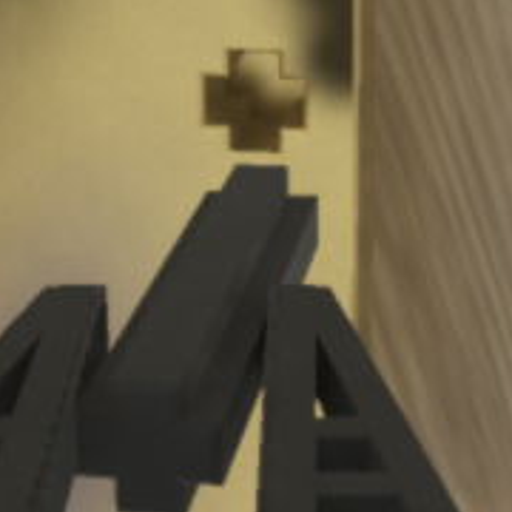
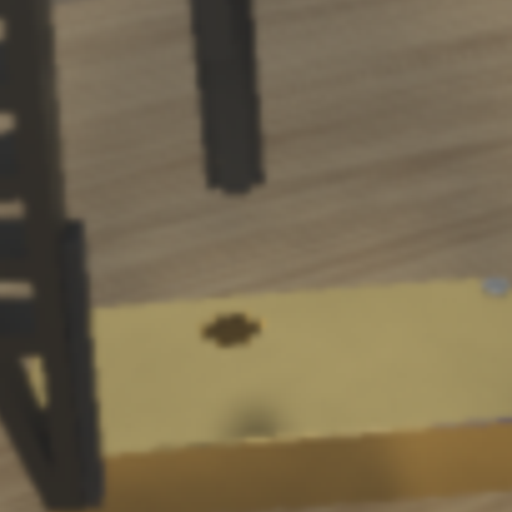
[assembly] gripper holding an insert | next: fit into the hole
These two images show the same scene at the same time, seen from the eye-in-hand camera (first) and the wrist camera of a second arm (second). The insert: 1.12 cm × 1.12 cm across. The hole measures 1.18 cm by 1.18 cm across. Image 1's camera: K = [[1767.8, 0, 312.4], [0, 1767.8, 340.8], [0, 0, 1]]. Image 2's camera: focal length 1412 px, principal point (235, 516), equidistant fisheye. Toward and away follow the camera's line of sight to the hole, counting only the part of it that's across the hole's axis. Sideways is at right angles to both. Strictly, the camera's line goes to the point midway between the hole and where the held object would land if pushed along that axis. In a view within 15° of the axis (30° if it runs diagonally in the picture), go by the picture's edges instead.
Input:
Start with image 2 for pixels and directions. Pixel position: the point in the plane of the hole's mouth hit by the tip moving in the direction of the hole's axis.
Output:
(245, 310)
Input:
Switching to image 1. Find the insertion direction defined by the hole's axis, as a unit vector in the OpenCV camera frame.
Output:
[0.14, -0.40, 0.91]
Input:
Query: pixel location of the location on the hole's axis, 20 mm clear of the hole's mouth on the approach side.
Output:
(220, 157)
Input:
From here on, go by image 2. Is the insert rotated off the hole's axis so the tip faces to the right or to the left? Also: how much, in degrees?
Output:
0.0°
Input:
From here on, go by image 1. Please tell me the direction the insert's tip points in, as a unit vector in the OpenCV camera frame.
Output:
[0.14, -0.40, 0.91]
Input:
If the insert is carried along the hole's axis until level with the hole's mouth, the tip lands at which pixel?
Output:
(305, 131)
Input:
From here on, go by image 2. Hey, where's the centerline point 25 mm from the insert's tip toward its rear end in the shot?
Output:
(226, 64)
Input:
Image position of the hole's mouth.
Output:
(232, 328)
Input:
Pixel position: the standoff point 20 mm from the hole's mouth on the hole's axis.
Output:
(224, 242)
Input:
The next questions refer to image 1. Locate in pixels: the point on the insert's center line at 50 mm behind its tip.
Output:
(152, 440)
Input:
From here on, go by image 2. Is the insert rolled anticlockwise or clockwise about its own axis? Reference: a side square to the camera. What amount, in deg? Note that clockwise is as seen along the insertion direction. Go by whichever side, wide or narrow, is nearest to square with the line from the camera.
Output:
Unclear from this view: probably between 26.0° clockwise and 12.0° anticlockwise. A closer look or another angle would help.
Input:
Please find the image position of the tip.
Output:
(235, 183)
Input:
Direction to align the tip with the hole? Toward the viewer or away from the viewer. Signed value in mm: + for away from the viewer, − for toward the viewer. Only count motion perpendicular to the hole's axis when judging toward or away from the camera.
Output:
-6.1
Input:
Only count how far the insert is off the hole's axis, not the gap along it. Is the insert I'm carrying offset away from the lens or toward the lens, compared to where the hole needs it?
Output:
It's offset away from the lens.
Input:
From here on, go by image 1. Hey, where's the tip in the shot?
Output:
(263, 215)
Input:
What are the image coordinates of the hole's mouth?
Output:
(253, 104)
